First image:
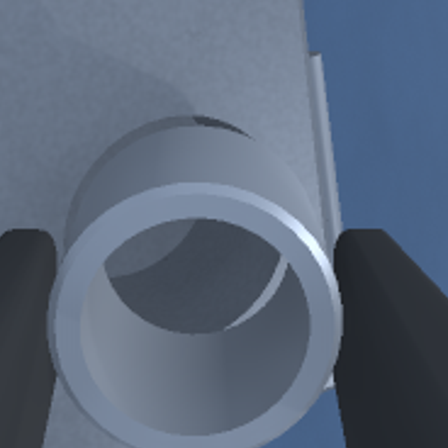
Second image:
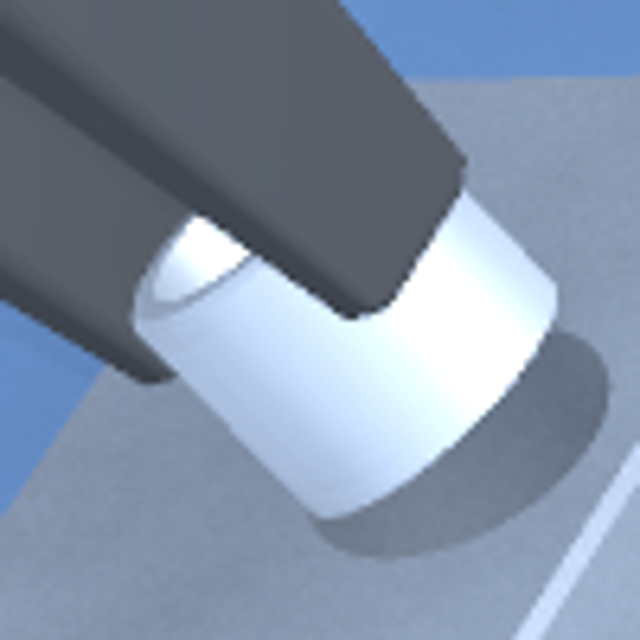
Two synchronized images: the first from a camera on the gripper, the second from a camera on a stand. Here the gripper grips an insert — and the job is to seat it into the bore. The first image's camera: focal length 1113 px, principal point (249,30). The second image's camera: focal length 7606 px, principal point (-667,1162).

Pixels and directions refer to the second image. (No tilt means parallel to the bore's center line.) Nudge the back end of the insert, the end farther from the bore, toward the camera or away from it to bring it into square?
Toward the camera

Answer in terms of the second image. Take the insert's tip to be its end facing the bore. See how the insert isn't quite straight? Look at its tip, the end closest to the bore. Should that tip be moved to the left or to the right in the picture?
Left

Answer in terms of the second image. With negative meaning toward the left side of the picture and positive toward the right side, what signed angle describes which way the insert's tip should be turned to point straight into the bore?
-13°

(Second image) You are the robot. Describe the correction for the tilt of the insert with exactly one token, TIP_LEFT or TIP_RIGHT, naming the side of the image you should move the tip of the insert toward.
TIP_LEFT
